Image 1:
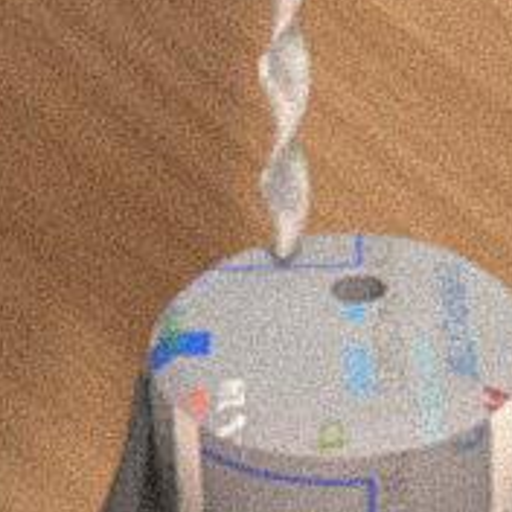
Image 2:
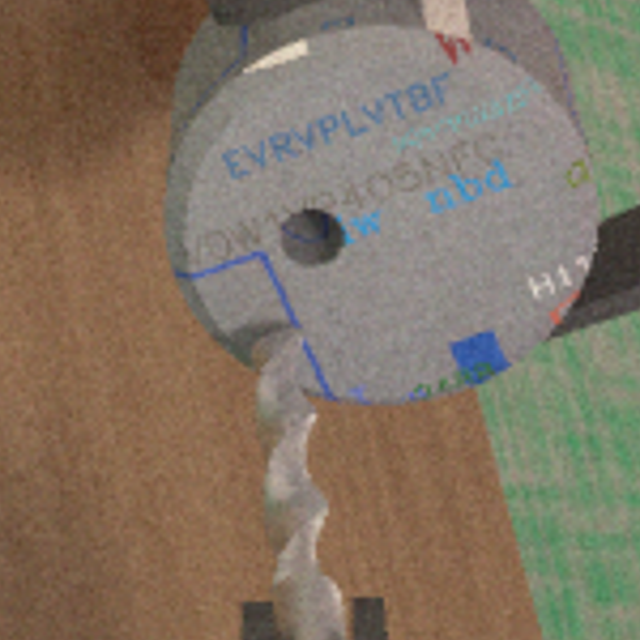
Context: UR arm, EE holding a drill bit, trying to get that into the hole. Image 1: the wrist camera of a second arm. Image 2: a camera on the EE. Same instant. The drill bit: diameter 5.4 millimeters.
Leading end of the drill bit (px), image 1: (283, 243)
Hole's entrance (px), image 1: (358, 287)
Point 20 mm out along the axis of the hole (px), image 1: (352, 109)
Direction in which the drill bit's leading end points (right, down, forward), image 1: [0.00, 0.94, 0.33]
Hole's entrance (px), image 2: (311, 238)
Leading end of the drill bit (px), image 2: (278, 343)
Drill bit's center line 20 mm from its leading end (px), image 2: (291, 470)
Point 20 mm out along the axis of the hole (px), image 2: (315, 370)
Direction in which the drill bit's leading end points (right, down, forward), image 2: [-0.05, -0.29, 0.95]
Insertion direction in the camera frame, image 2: [0.00, -0.35, 0.94]
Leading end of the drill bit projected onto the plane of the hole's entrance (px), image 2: (278, 331)
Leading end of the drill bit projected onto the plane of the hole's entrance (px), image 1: (284, 258)
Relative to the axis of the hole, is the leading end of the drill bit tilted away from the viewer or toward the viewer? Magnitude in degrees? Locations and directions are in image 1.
4° away
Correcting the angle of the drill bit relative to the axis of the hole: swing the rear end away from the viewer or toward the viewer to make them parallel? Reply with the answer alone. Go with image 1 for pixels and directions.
Away
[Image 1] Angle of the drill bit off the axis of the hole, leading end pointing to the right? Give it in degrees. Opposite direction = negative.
-2
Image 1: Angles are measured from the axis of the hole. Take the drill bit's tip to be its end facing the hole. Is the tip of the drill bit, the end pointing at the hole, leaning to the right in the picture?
No
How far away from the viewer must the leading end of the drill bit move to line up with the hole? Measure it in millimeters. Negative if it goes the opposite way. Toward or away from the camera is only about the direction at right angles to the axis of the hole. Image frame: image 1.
-6.4
